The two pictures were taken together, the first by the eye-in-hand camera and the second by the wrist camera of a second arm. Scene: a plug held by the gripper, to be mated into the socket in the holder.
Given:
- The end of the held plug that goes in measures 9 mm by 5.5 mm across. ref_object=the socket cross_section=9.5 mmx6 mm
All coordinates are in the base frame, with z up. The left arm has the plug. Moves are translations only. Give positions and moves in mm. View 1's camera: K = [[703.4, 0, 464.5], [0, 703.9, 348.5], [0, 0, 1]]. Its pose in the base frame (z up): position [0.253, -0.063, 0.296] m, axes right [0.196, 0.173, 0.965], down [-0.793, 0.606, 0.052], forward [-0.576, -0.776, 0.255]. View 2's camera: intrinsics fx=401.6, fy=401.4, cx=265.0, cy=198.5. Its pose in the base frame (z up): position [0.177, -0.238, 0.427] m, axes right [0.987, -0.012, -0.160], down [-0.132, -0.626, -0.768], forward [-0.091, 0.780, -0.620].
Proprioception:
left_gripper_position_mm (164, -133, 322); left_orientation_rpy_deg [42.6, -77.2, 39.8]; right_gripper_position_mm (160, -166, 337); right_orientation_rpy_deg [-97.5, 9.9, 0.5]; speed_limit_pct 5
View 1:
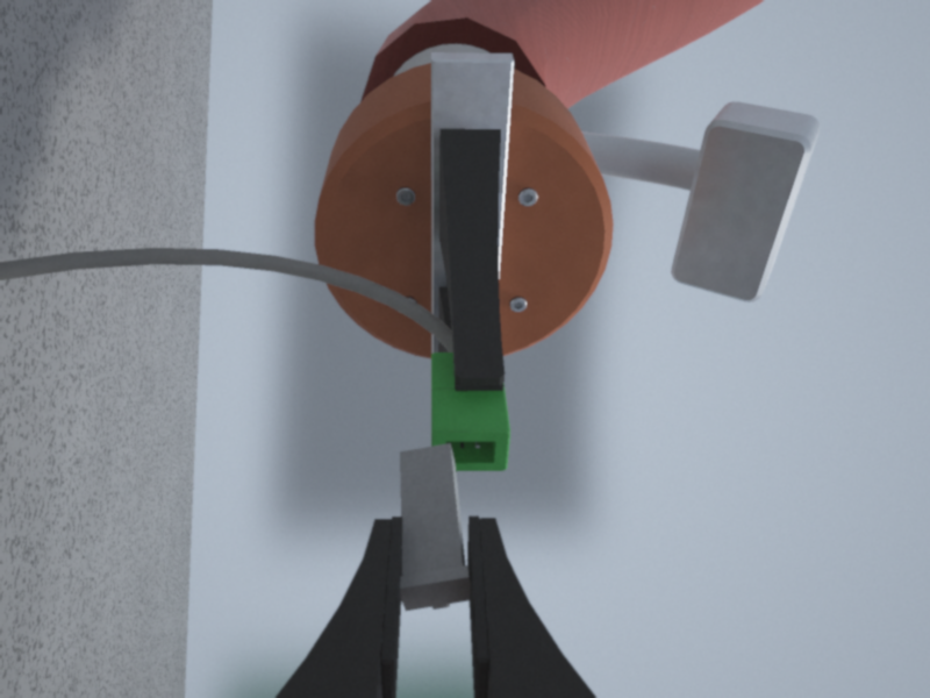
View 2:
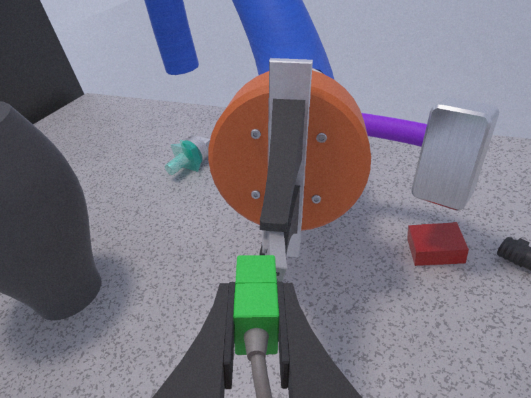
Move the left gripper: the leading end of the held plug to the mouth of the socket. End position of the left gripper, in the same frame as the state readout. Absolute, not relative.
(159, -139, 332)
